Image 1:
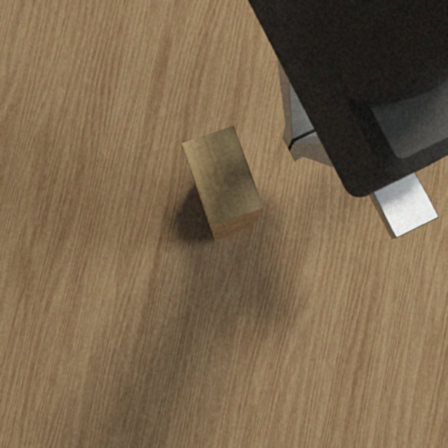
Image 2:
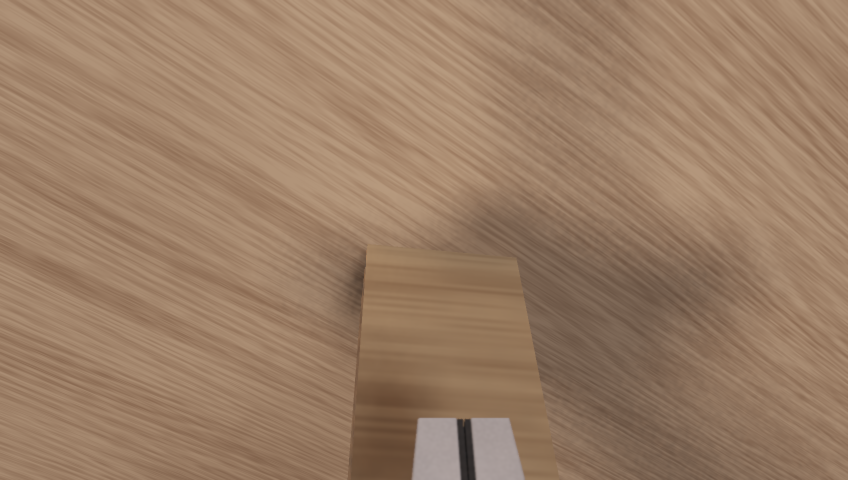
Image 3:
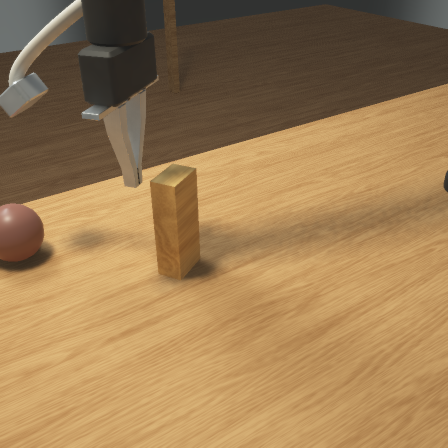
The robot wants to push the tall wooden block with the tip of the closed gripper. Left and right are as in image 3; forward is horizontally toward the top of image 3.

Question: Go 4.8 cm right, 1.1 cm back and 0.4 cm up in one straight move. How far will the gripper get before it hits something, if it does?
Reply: About 2.6 cm
